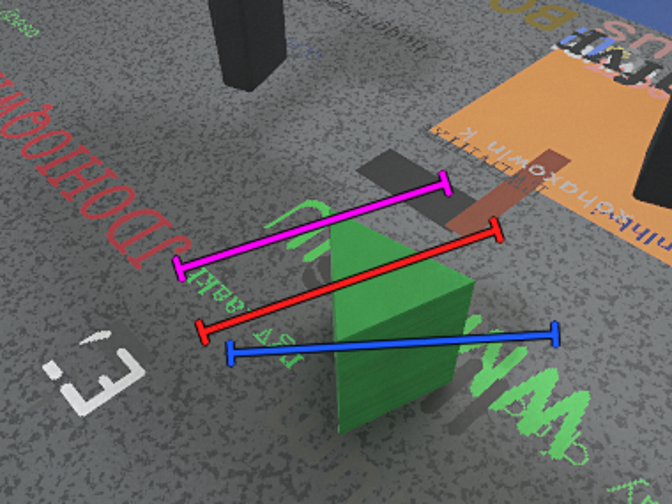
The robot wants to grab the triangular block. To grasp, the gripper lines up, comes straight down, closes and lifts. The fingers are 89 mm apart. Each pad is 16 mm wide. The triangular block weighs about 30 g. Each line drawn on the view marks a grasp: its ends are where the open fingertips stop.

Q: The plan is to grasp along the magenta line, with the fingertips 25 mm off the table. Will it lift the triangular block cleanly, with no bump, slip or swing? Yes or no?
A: No
